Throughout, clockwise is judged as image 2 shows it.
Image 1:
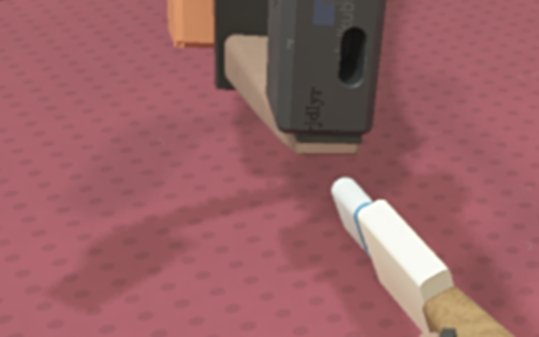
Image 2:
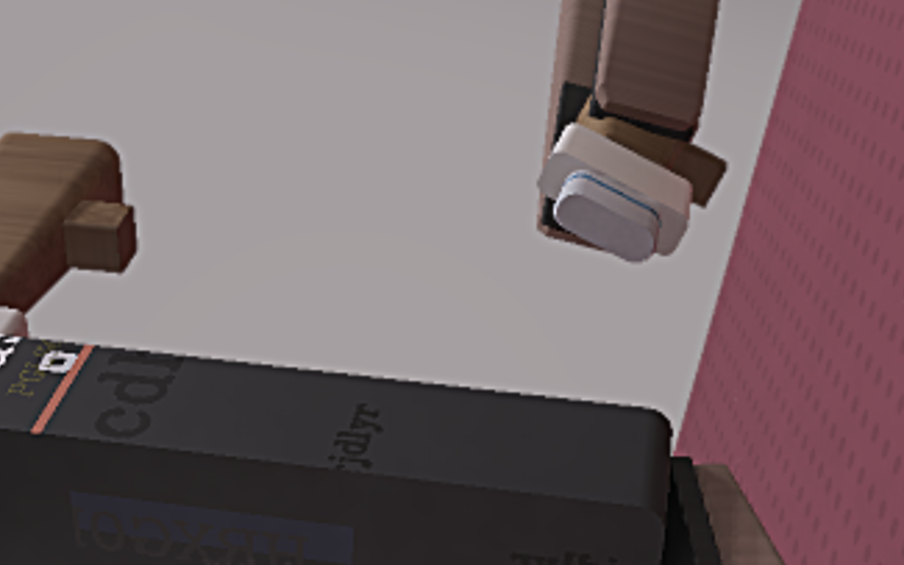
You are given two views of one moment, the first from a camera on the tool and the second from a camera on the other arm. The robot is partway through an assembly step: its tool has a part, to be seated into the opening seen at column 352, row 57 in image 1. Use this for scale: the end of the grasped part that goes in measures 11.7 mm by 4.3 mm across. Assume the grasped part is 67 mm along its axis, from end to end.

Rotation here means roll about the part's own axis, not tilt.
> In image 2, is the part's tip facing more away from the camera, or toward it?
Toward
